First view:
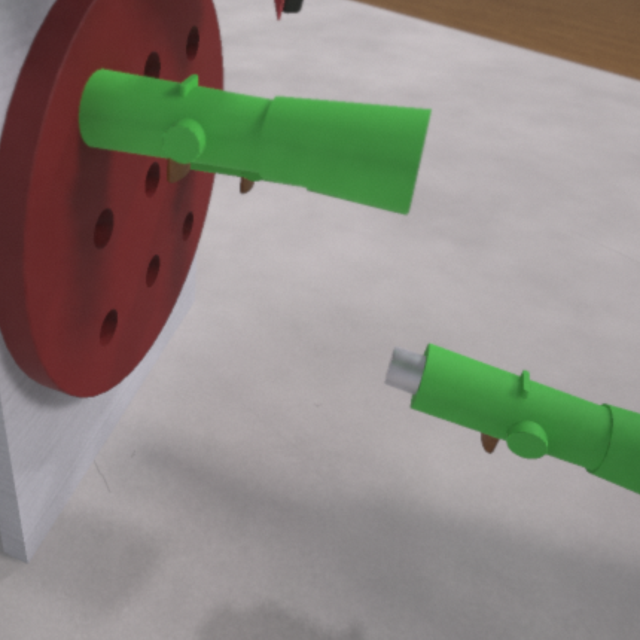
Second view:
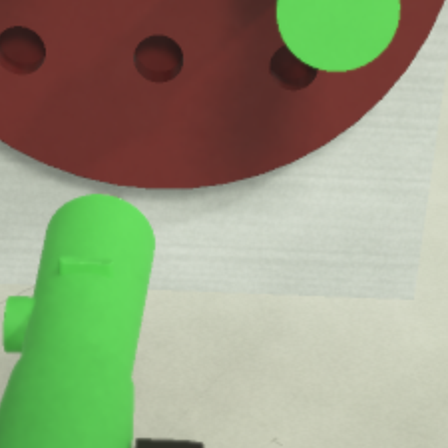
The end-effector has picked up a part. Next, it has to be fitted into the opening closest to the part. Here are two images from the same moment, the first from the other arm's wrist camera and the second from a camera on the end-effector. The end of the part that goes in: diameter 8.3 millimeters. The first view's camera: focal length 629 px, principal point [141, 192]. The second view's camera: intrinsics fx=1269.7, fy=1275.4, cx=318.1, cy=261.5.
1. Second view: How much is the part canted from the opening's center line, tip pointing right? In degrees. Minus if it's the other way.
1
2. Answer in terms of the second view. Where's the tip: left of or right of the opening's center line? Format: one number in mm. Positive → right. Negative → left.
-5.0
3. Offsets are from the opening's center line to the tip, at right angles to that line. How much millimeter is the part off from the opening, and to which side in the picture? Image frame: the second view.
5.0 mm to the left
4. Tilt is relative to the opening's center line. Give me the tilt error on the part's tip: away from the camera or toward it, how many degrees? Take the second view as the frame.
Toward the camera, 4°
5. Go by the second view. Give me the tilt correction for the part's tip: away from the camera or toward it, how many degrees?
Away from the camera, 4°
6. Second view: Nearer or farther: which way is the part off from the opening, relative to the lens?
Farther
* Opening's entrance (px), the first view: [153, 270]
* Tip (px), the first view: [389, 364]
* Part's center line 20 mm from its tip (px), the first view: [494, 401]
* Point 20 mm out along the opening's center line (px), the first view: [230, 291]
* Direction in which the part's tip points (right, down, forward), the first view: [-0.89, -0.26, 0.37]
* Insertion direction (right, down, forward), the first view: [-0.90, -0.20, 0.38]
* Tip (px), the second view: [105, 219]
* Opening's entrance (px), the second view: [158, 59]
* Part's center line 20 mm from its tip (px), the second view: [89, 302]
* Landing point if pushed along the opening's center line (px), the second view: [126, 77]
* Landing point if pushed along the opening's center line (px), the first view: [143, 294]
